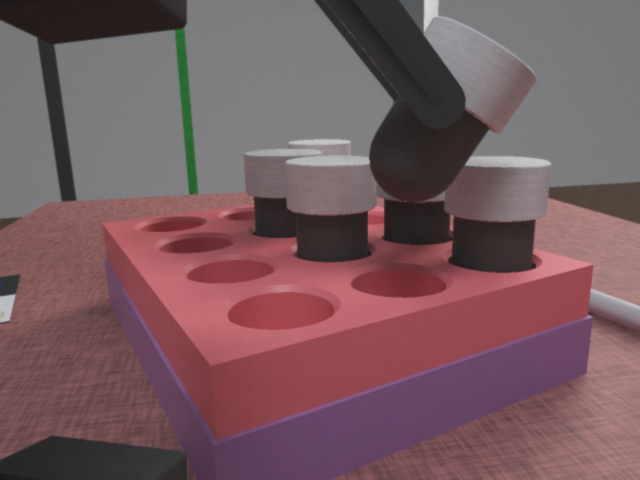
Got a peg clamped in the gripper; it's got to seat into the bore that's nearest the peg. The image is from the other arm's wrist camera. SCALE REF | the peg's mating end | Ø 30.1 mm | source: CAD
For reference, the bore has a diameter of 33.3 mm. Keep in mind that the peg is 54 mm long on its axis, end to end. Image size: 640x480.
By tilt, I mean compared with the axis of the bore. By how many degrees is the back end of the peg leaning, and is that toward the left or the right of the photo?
32.0°, toward the right.
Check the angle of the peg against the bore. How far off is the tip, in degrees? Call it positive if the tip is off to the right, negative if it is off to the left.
-32.0°
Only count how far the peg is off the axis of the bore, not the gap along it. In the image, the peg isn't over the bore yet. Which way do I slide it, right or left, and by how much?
Right, 3.1 mm
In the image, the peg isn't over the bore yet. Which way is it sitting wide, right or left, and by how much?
Left, 3.1 mm
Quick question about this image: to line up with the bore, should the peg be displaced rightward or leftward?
It should be displaced rightward.
